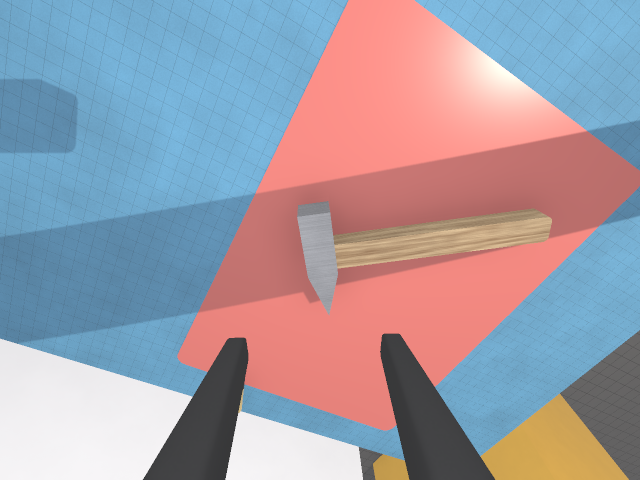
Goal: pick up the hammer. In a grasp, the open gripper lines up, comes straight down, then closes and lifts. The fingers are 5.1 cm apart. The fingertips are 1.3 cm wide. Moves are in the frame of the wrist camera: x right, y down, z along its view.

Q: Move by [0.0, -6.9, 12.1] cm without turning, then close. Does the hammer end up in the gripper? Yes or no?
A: Yes
